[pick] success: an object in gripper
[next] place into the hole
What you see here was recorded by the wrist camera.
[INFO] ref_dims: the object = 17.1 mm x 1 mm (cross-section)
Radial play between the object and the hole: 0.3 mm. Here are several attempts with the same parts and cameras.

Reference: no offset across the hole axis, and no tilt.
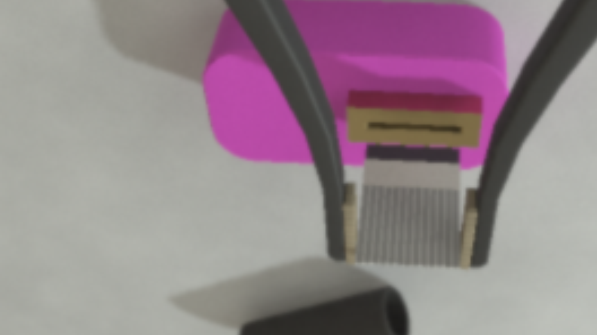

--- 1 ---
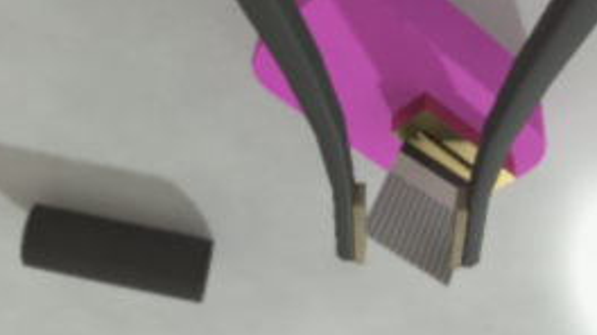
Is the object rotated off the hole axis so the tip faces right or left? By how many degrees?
12.5° right
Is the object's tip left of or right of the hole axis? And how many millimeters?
2.4 mm left
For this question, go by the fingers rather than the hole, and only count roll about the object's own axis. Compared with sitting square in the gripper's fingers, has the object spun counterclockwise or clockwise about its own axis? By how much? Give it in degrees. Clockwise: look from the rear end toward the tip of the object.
28.2° clockwise
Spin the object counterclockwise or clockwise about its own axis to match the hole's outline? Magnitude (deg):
15.8° clockwise
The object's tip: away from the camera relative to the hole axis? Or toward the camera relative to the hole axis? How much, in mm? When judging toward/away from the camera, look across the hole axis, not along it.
0.3 mm toward
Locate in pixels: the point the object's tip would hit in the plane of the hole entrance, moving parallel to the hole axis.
(442, 155)
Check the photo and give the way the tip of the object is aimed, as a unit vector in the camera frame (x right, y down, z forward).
[0.28, -0.63, 0.73]

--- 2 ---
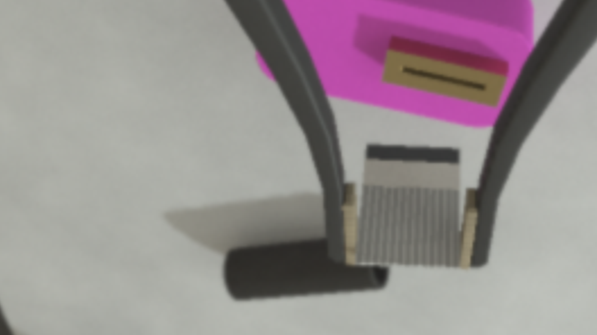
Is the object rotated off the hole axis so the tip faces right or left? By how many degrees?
5.0° left
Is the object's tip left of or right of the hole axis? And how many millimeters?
3.8 mm left
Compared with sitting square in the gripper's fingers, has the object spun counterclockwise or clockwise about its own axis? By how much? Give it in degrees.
0.0°
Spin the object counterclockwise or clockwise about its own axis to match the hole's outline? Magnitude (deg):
8.7° clockwise
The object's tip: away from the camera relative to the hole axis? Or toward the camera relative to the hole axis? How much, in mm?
3.7 mm toward
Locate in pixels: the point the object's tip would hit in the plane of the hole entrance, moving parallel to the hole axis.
(427, 62)
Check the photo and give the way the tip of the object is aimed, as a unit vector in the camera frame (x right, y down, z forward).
[0.06, -0.78, 0.62]
